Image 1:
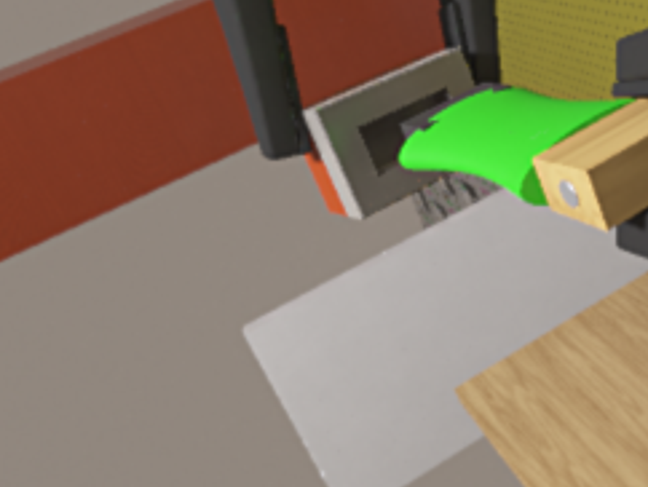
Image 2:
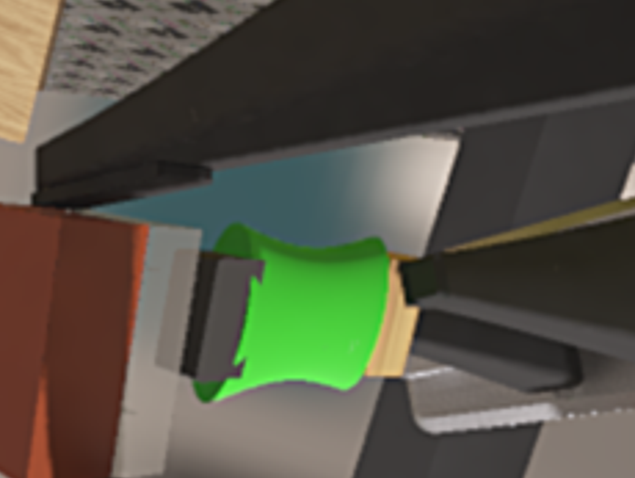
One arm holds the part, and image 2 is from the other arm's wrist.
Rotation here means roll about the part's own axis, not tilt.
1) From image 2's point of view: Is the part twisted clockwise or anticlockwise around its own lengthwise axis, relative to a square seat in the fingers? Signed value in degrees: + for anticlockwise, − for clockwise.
-26
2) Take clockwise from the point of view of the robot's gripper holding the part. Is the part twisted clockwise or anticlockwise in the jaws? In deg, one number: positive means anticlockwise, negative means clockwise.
+26
